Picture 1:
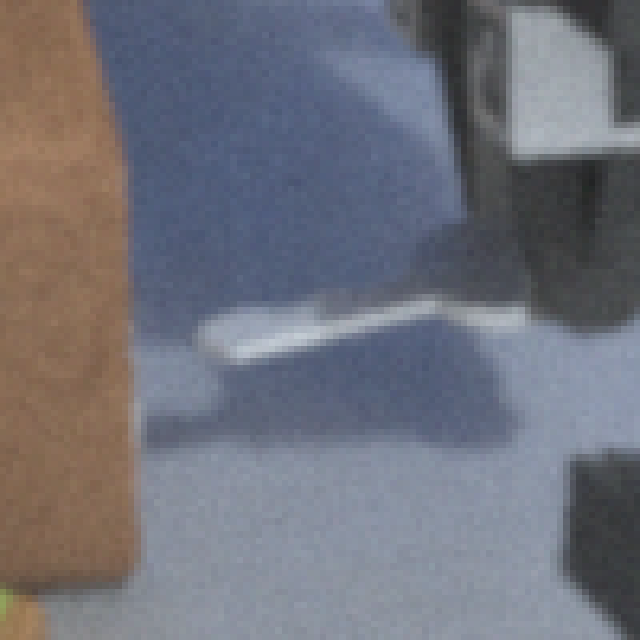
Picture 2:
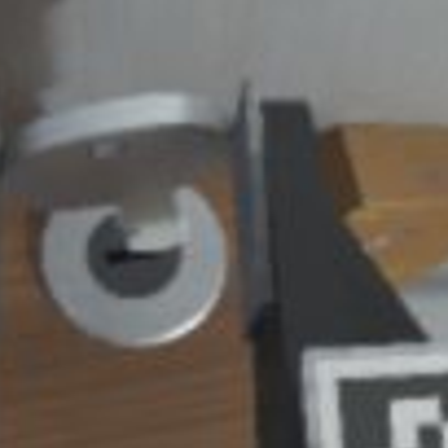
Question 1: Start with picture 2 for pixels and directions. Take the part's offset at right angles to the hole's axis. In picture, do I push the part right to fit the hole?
No
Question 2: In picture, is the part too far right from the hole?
Yes
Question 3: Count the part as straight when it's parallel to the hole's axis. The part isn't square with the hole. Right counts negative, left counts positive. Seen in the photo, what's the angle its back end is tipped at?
7.8°
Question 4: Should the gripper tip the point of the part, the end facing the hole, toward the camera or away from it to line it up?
Toward the camera
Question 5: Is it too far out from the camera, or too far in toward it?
Too far in toward the camera, 1.1 mm.
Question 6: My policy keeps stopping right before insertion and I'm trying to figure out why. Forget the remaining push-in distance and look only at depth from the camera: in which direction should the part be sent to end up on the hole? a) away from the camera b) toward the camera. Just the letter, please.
a
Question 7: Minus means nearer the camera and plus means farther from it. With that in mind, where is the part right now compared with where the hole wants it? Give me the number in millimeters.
-1.1 mm
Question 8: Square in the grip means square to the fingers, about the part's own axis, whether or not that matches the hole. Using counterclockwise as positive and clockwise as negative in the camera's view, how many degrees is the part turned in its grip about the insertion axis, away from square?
+9.1°
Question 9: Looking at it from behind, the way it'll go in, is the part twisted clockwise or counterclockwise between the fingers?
counterclockwise
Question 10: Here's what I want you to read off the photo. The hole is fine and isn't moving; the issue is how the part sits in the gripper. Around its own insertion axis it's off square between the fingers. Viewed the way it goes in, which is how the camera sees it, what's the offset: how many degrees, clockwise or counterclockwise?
9.1 degrees counterclockwise
